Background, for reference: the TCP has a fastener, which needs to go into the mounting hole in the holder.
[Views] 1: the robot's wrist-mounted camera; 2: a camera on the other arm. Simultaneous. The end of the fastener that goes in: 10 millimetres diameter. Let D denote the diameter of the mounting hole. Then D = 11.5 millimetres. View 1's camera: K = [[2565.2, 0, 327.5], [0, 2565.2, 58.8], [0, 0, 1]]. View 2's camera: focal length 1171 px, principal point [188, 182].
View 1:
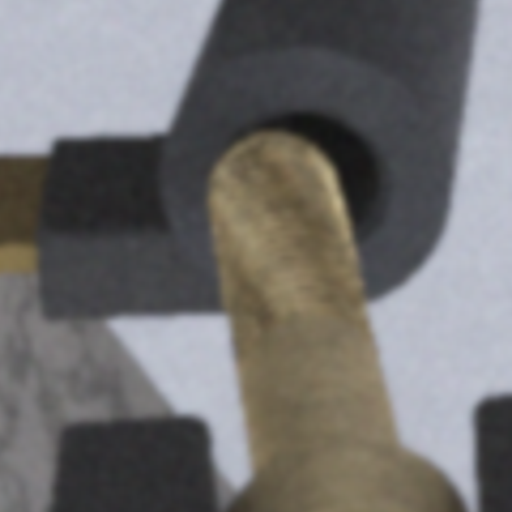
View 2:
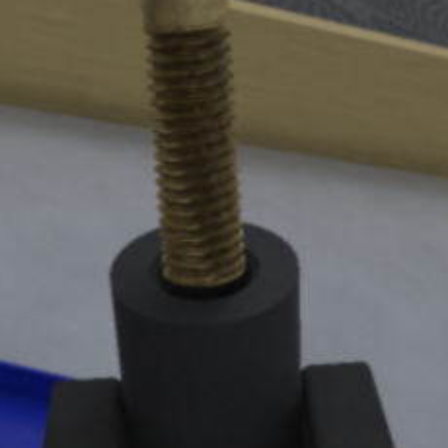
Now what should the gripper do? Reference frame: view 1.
Tilt the fastener's tail end 12 degrees to the left and 4 degrees further from the camera, pivoting on its tip. Shift the fastener 2 mm to the right and 1 mm nearer to the camera. Then slide it straight in.
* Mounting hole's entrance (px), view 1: [305, 184]
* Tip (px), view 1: [272, 189]
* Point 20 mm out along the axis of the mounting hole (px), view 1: [272, 307]
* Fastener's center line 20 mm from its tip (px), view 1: [296, 310]
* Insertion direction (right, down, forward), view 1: [0.11, -0.39, 0.91]
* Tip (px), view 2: [204, 272]
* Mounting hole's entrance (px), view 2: [204, 268]
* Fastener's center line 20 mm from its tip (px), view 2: [192, 108]
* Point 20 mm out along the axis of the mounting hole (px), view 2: [194, 120]
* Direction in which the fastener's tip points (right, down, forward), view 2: [0.07, 0.95, 0.30]
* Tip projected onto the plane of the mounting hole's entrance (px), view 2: [204, 279]
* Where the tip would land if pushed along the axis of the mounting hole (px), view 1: [273, 183]
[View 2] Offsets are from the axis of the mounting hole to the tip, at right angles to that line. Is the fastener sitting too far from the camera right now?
No
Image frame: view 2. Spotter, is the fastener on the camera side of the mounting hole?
Yes
